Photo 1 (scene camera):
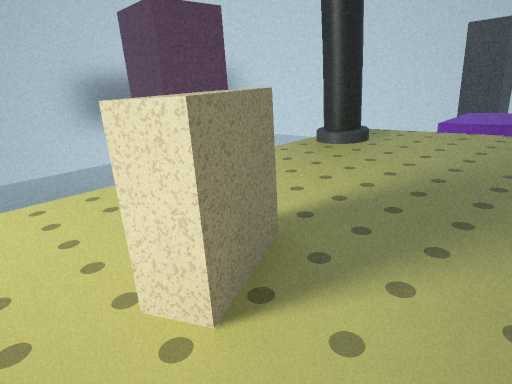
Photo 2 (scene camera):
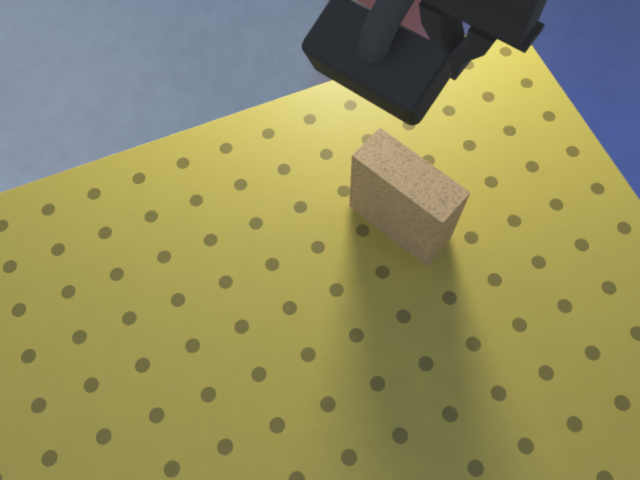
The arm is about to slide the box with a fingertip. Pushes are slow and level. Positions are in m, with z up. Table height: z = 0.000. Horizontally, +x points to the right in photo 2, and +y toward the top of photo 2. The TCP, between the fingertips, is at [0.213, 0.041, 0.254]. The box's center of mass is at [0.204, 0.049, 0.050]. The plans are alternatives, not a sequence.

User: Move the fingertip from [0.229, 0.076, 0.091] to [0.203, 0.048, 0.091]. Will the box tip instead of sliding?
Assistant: Yes.

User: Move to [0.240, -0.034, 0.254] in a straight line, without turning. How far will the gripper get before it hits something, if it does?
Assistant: All the way
